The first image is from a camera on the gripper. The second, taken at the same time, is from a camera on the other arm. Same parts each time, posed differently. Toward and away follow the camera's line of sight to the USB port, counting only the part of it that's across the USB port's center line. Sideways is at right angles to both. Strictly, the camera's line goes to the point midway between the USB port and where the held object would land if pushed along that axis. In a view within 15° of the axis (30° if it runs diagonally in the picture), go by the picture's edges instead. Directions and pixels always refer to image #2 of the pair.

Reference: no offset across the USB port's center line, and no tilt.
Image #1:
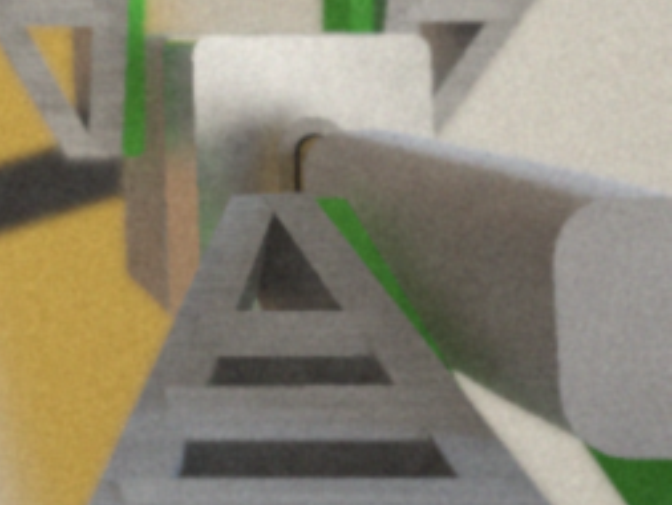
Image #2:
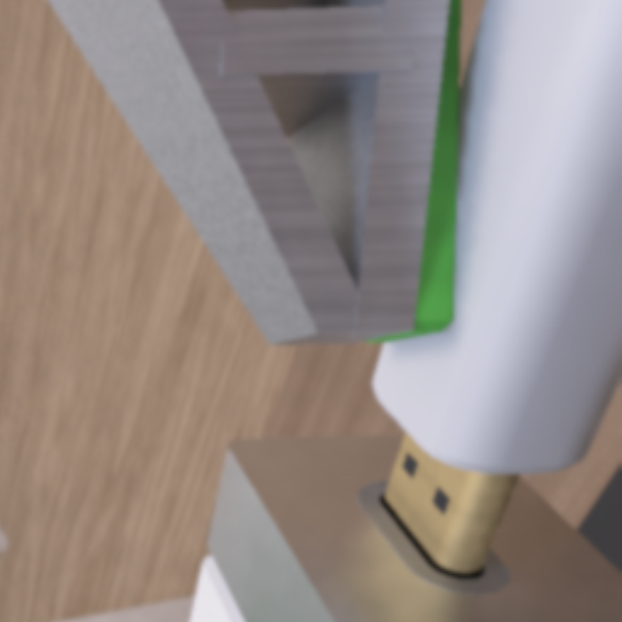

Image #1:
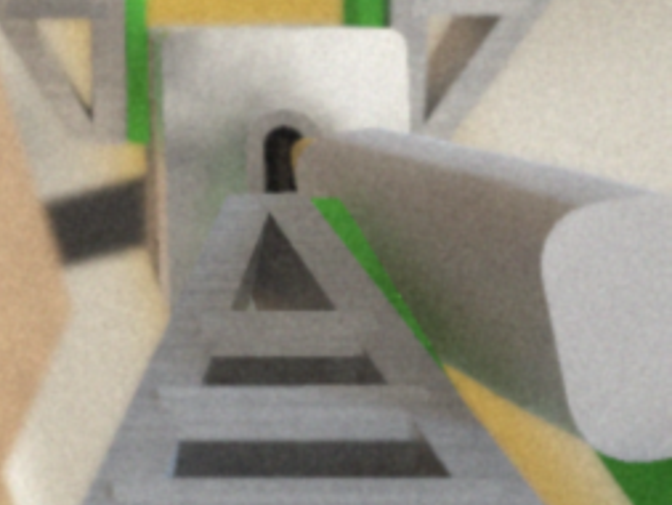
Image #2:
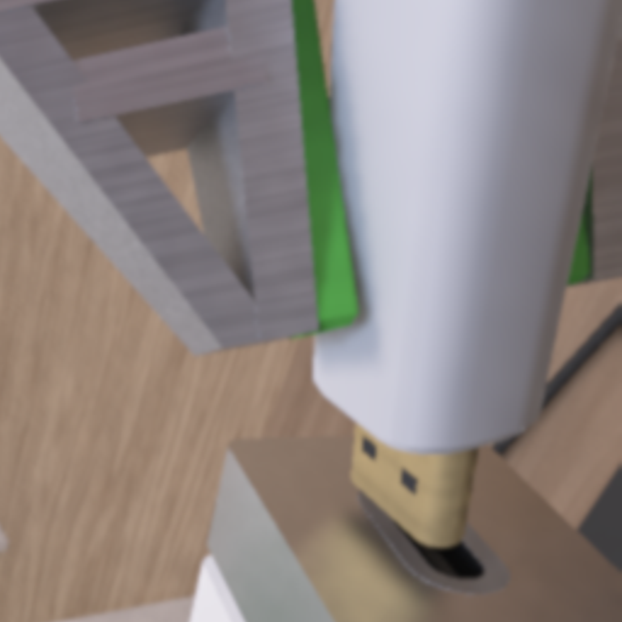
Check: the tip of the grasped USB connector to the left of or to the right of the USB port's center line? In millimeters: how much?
left, 2 mm
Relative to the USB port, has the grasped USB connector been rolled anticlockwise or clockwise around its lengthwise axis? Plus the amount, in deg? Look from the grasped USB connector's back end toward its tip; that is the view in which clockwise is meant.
anticlockwise, 9°
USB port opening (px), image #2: [429, 533]
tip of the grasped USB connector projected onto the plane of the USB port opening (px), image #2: [396, 530]
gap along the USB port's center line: 2 mm

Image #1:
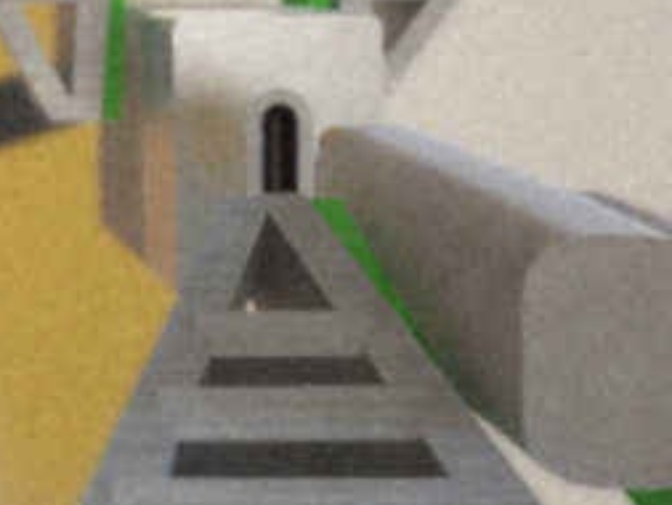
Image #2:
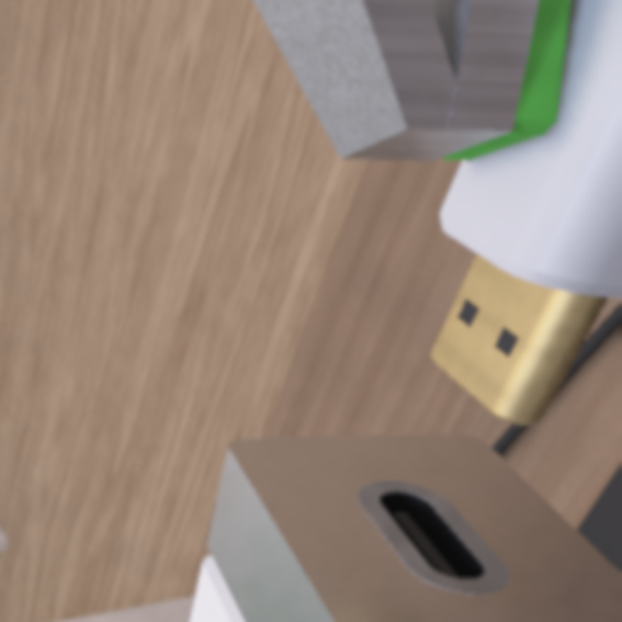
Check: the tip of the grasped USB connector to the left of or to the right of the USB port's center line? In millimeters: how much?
0 mm
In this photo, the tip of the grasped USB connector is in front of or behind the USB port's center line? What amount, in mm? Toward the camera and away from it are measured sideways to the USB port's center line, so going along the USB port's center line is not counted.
0 mm
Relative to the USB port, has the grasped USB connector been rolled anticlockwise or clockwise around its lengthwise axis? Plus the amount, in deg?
0°
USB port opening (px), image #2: [429, 533]
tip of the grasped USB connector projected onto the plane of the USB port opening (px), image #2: [428, 532]
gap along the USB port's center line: 9 mm

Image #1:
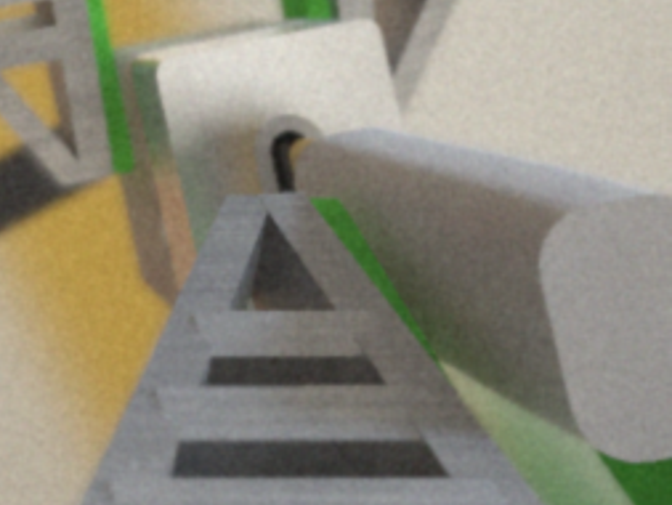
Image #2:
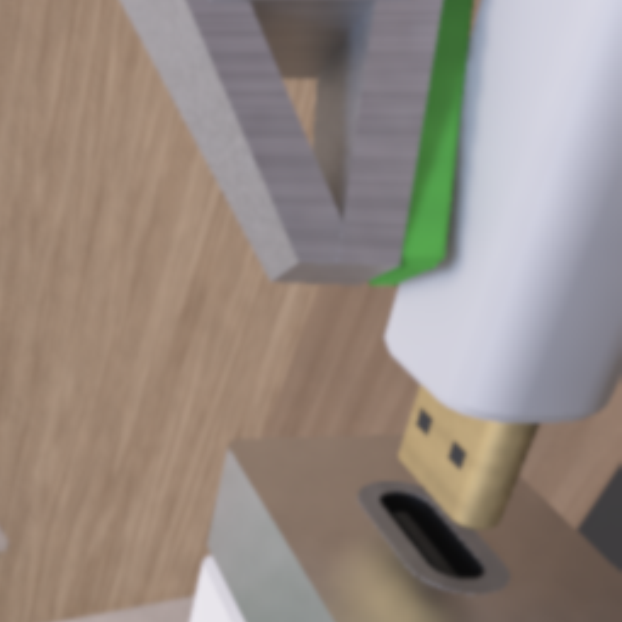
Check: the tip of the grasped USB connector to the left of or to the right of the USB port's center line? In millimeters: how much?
0 mm
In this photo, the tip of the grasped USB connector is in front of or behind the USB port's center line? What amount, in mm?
0 mm
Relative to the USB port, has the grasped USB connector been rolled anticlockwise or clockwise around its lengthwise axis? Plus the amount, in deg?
0°
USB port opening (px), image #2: [429, 533]
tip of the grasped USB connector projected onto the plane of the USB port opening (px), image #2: [429, 533]
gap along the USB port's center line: 3 mm

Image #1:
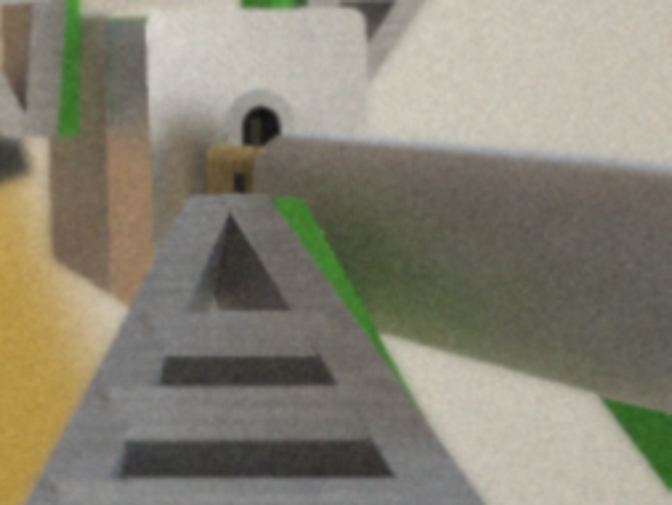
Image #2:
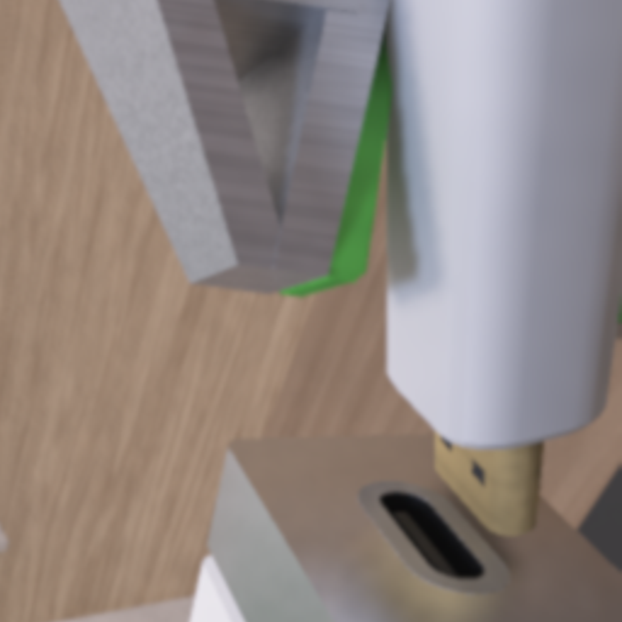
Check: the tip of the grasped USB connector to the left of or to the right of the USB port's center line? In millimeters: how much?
right, 2 mm
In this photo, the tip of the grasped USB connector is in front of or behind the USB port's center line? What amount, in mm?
behind, 4 mm
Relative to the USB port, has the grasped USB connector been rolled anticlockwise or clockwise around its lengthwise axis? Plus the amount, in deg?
0°
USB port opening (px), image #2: [429, 533]
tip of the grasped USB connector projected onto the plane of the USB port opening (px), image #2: [477, 510]
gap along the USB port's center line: 1 mm

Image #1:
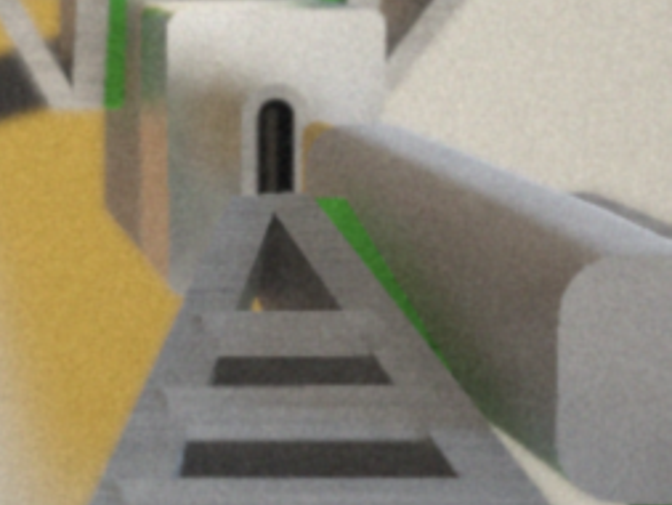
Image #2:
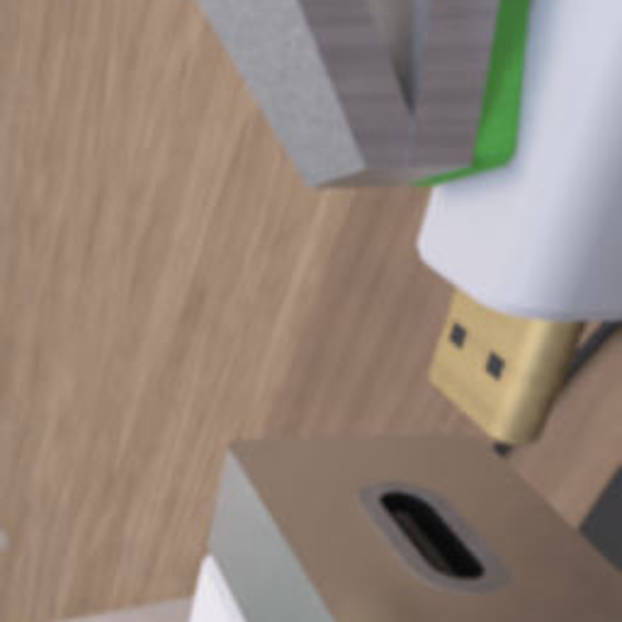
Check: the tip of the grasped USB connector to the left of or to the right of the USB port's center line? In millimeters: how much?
0 mm
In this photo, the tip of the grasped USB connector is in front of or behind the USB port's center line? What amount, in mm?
0 mm
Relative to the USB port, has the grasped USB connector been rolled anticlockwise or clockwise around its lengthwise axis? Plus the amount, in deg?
0°
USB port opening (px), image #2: [429, 533]
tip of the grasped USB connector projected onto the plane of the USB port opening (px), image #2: [432, 534]
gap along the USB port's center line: 8 mm
